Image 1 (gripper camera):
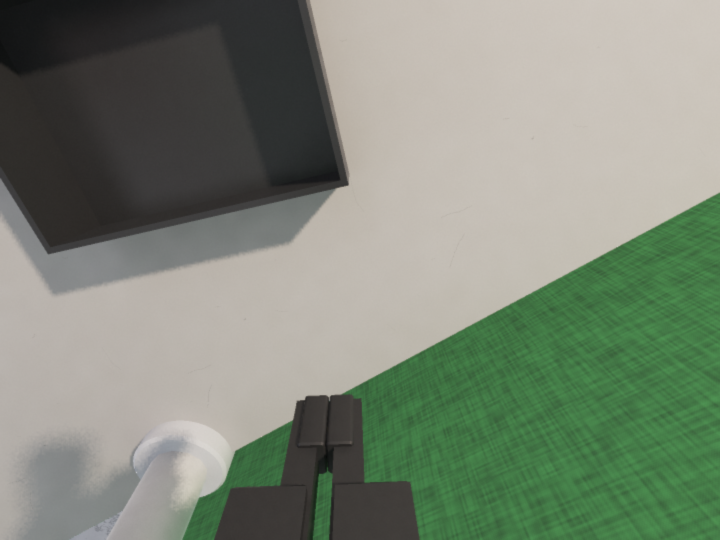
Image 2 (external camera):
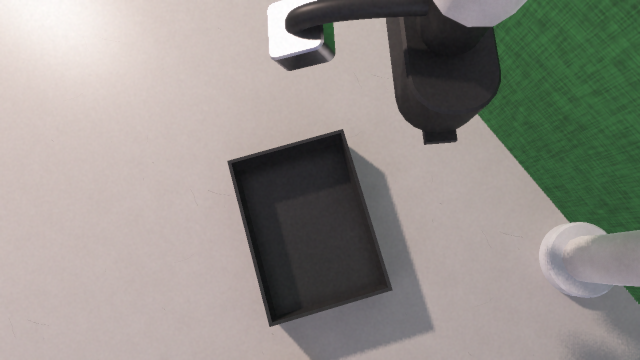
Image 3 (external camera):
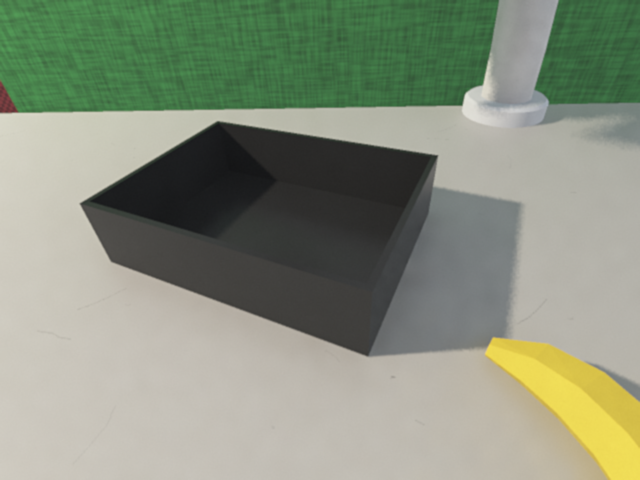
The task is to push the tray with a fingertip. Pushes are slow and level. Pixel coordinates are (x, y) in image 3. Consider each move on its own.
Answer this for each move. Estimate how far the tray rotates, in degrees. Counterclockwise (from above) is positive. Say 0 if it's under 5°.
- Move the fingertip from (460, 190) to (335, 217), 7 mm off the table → -11
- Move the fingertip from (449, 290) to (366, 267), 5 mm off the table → 0
